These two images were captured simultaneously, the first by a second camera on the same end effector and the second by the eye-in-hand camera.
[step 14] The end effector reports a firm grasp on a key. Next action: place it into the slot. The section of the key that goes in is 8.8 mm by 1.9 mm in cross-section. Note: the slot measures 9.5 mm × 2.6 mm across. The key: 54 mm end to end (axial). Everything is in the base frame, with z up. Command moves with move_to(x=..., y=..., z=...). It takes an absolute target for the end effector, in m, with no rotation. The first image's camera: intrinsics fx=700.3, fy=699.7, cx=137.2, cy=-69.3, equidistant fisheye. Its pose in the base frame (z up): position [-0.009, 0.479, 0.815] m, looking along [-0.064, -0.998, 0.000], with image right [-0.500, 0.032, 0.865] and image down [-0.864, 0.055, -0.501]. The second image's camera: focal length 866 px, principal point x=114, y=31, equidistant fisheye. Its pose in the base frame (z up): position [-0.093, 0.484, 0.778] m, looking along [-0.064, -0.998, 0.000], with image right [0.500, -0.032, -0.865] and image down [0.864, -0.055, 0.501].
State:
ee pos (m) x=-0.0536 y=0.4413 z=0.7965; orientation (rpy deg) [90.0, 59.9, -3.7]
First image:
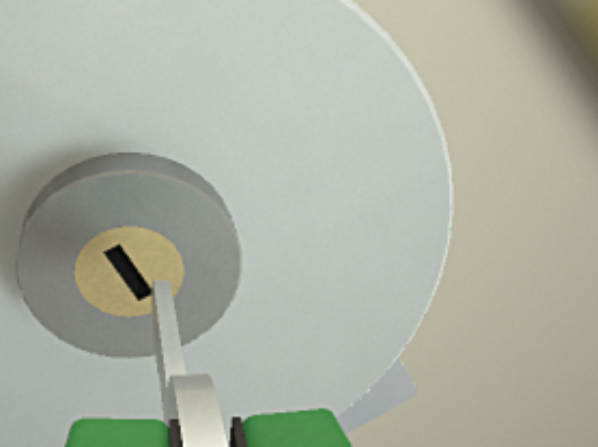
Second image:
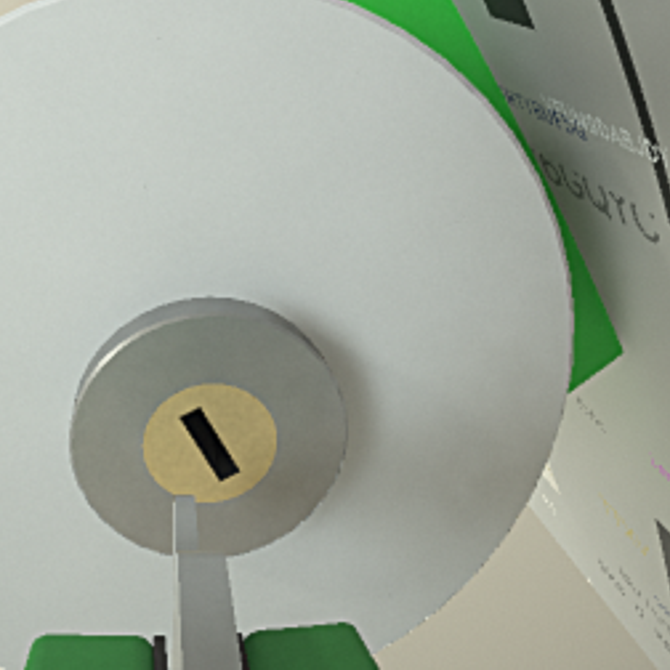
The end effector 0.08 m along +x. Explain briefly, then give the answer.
Now at x=-0.0536 y=0.4413 z=0.7965
Move by x=0.0800 y=0.0000 z=0.0000
x: -0.0536 + 0.0800 = 0.0264
y: 0.4413 + 0.0000 = 0.4413
z: 0.7965 + 0.0000 = 0.7965
=> move_to(x=0.0264, y=0.4413, z=0.7965)
